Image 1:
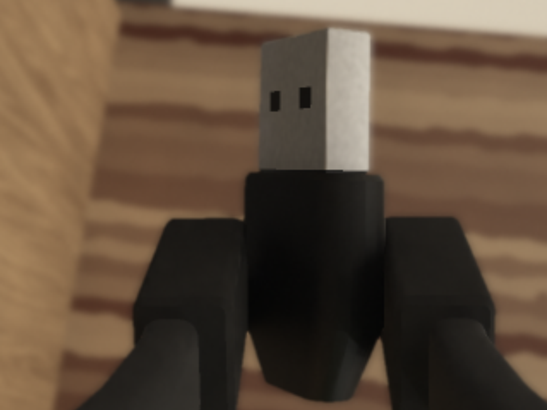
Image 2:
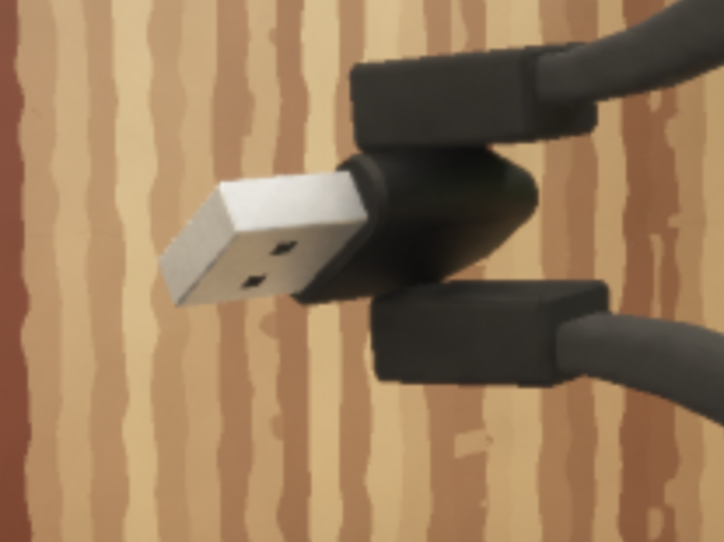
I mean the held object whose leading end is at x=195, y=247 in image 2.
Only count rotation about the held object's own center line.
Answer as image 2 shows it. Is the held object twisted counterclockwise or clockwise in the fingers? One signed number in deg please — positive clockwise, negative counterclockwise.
-31
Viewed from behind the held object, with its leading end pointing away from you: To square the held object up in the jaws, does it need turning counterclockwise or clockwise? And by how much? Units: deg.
31° counterclockwise
